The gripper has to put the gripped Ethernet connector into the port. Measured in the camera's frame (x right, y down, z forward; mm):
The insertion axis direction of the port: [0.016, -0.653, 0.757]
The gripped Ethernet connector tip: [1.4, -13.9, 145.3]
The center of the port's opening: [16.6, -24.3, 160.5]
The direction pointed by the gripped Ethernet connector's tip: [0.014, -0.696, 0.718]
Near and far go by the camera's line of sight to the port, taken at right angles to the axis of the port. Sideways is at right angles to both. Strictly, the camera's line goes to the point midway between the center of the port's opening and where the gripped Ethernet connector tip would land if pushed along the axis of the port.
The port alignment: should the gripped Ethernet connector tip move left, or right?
right

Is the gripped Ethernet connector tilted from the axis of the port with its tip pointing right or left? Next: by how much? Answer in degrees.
0 degrees

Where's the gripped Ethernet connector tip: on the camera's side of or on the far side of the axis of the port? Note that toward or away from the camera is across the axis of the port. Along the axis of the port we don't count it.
camera's side

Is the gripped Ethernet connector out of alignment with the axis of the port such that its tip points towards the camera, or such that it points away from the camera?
towards
